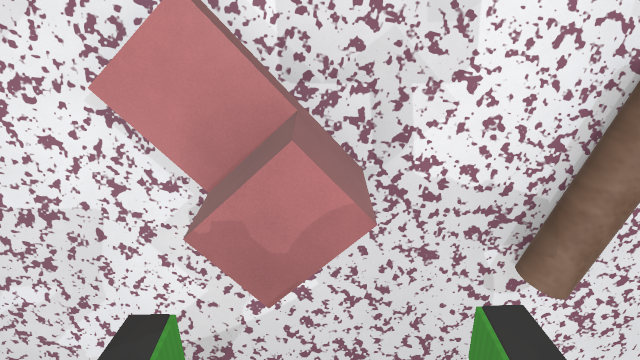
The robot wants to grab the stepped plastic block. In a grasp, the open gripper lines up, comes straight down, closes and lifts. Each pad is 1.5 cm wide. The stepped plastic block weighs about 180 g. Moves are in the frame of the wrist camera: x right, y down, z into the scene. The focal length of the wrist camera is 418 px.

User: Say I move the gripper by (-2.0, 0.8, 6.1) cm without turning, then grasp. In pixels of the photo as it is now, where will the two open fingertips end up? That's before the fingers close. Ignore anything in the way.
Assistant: (182, 299) and (359, 295)

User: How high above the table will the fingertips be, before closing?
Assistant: 6.2 cm

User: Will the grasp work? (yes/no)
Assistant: no
